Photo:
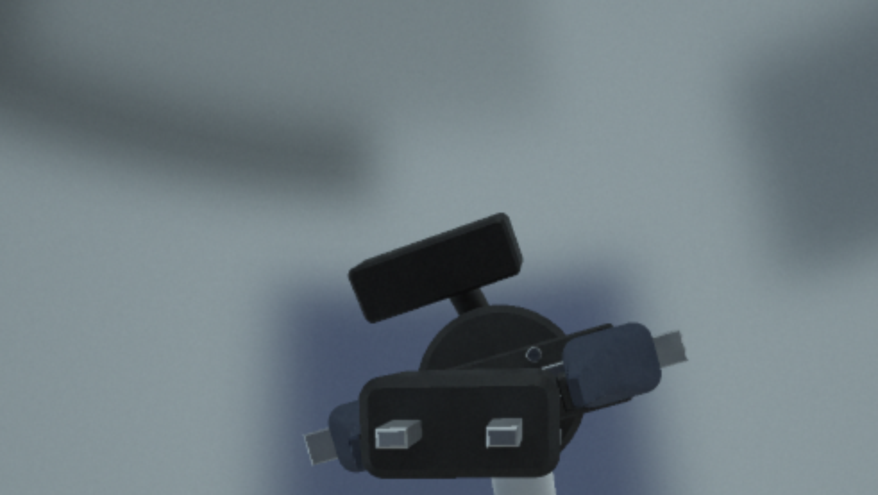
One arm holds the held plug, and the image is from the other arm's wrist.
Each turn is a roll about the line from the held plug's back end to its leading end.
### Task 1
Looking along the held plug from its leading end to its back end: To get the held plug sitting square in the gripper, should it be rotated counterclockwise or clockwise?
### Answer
Counterclockwise
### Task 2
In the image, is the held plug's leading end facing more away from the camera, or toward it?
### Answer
Toward
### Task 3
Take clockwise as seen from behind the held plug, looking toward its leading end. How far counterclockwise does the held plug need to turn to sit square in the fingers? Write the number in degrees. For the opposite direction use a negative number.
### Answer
-15
